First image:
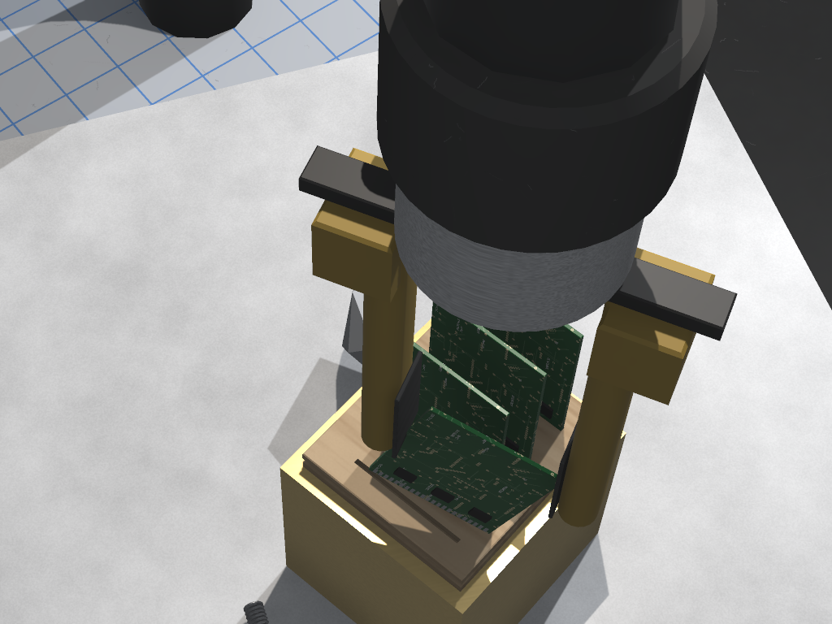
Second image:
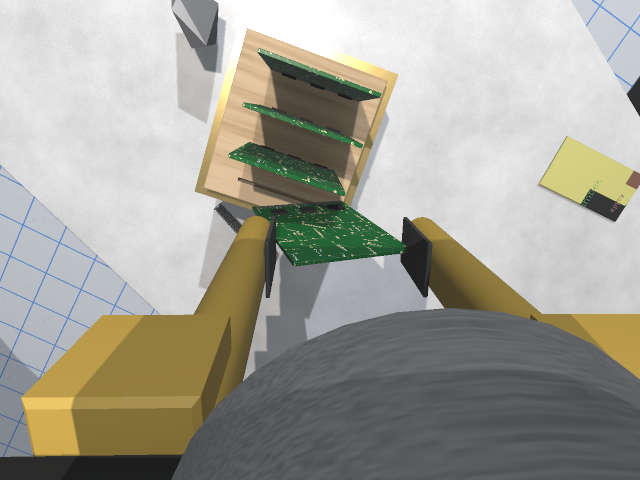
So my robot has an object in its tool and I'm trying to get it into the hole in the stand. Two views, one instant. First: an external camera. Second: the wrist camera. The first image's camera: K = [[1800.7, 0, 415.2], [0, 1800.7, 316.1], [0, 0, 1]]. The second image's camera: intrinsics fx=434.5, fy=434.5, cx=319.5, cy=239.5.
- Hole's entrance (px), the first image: (406, 500)
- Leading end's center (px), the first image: (429, 499)
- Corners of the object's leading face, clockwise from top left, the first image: (371, 466), (489, 529), (487, 533), (369, 470)
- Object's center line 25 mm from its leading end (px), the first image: (452, 481)
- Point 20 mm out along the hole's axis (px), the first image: (408, 473)
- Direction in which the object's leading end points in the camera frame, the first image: [-0.29, 0.33, 0.90]
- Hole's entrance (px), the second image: (280, 193)
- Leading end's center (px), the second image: (298, 204)
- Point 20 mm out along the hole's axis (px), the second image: (278, 200)
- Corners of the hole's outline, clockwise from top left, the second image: (238, 177), (323, 205), (321, 208), (237, 180)
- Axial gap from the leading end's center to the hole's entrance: 14.1 mm
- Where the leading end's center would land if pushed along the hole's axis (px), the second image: (298, 199)
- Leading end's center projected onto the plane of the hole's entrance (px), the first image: (428, 518)
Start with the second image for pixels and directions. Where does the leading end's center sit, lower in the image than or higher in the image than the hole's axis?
Lower
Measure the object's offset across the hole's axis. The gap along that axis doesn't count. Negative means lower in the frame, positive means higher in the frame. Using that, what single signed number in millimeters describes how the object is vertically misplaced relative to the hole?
-3.5 mm
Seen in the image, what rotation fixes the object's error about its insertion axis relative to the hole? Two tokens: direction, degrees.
clockwise 18
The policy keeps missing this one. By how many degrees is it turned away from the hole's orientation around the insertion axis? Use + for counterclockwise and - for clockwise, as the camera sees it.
18°
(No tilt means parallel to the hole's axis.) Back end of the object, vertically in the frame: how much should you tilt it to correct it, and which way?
5°, up
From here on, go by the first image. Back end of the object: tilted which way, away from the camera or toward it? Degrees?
Toward the camera, 10°
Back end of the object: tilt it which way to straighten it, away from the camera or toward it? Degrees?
Away from the camera, 10°
